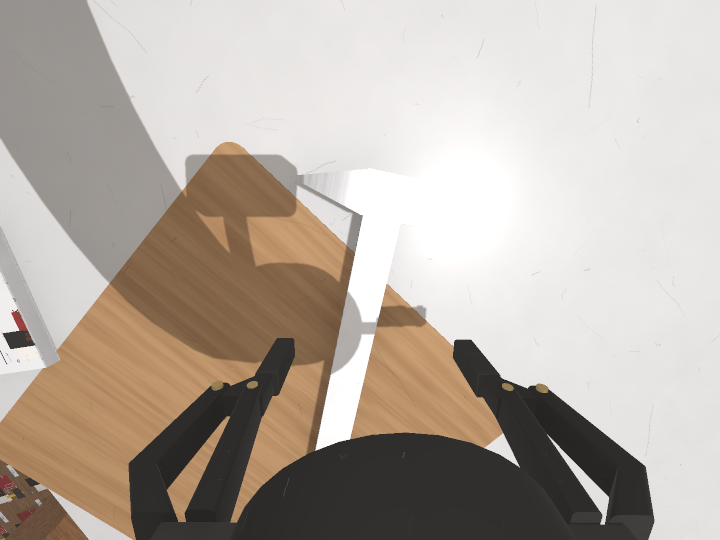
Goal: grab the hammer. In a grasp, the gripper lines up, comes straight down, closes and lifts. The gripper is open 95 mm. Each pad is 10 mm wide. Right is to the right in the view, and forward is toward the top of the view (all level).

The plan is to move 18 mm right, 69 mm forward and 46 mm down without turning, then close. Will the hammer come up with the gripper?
Yes.

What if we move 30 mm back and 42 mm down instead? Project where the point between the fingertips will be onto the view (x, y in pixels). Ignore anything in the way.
(370, 355)

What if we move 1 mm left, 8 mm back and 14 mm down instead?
(371, 348)

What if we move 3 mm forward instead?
(374, 343)

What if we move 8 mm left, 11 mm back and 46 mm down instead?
(360, 330)

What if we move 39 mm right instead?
(438, 348)

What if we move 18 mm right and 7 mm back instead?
(404, 358)

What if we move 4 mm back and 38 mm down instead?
(371, 326)
